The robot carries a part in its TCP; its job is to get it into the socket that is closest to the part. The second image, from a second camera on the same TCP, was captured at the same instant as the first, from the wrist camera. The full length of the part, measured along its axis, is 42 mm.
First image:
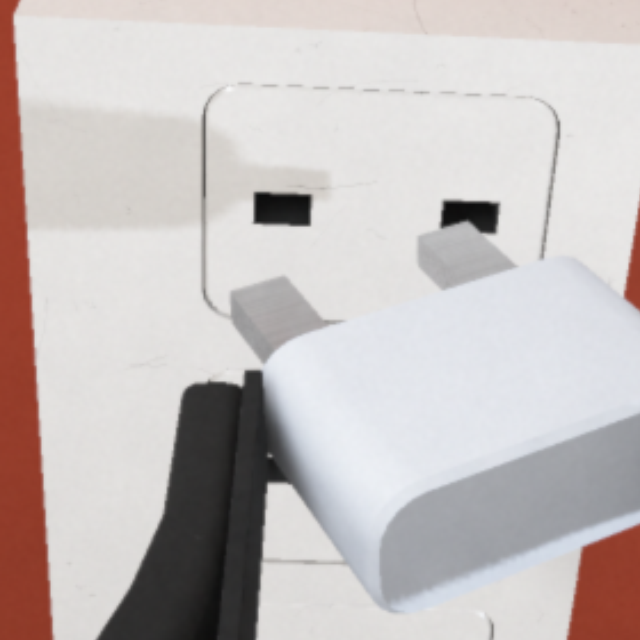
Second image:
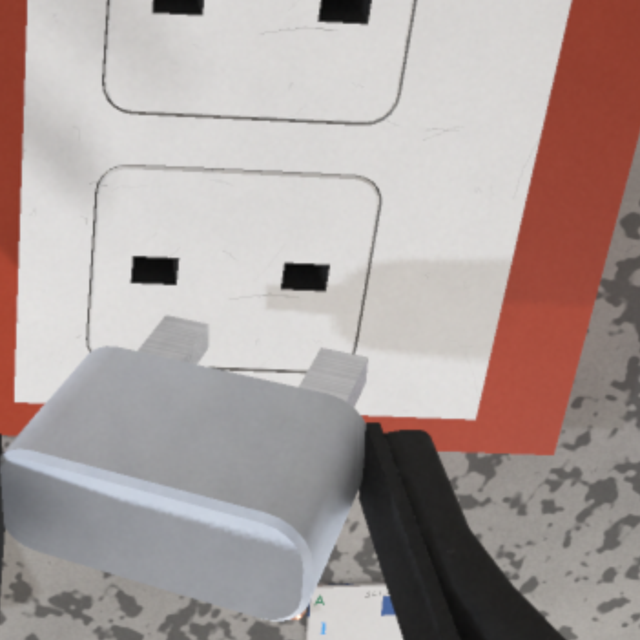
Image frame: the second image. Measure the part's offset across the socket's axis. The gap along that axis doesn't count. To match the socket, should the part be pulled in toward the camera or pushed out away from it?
Pulled in

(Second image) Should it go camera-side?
Yes.

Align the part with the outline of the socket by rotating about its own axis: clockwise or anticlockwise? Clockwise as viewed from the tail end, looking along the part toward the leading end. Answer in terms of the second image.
Clockwise

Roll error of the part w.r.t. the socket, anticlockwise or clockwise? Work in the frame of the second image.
Anticlockwise

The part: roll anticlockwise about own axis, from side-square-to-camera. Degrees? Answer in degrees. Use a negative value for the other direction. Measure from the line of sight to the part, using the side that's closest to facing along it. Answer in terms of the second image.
+25

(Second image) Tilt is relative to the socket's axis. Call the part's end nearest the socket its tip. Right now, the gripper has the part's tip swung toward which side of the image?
Right

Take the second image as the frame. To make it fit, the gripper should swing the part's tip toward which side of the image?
Left
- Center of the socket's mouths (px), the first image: [376, 213]
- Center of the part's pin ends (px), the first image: [350, 268]
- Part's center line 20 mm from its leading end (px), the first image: [441, 365]
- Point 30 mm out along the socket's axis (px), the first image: [380, 372]
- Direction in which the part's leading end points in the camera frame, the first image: [-0.46, -0.41, 0.79]
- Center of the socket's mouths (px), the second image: [230, 273]
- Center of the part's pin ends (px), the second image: [264, 346]
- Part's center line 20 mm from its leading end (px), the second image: [212, 427]
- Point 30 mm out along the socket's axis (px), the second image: [258, 385]
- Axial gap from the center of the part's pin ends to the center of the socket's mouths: 15.7 mm
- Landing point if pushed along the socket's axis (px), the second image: [249, 291]
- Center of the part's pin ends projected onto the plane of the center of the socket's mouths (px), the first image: [351, 192]

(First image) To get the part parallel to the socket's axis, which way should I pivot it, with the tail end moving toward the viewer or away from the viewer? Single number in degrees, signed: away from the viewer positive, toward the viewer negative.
+2
